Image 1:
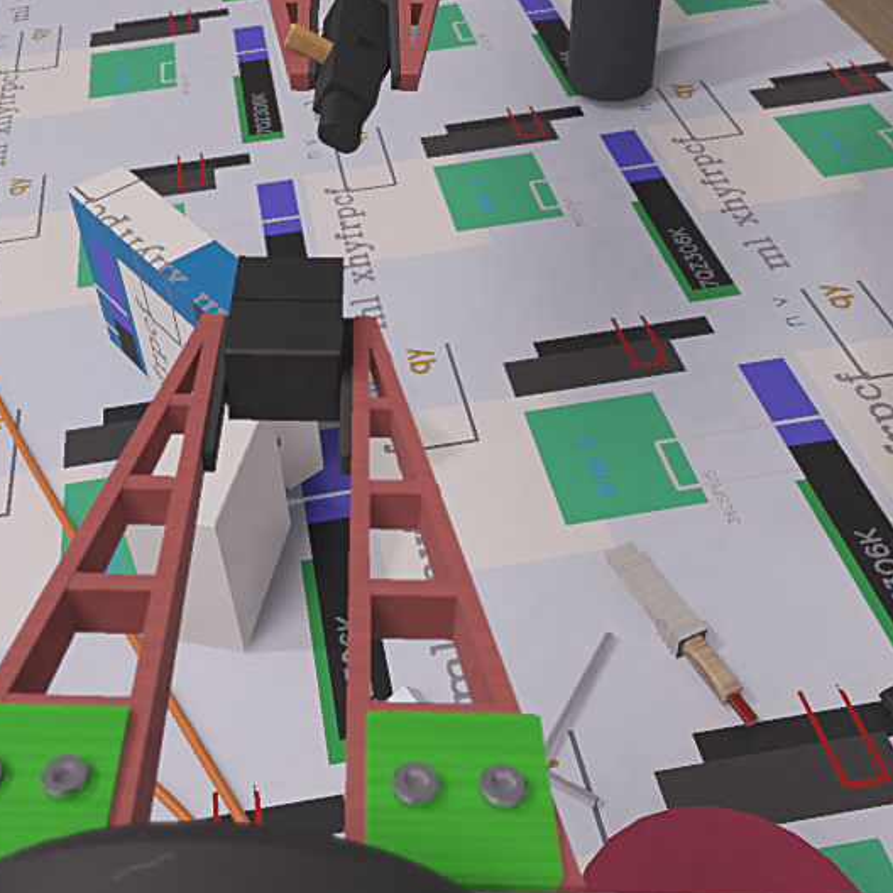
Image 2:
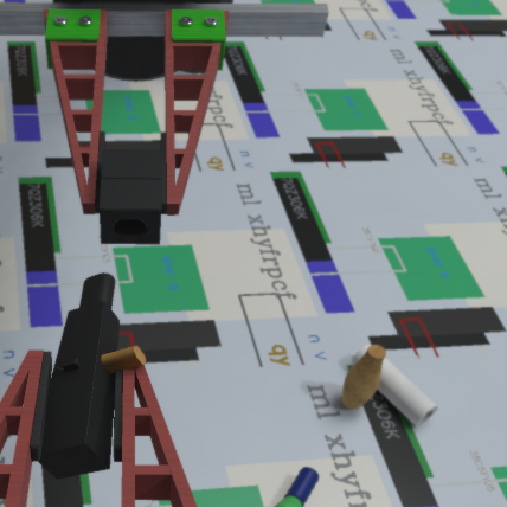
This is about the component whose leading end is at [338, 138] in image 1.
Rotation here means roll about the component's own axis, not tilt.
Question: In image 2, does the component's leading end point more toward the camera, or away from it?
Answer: Away
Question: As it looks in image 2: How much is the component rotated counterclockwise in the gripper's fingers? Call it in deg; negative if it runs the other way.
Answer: 28
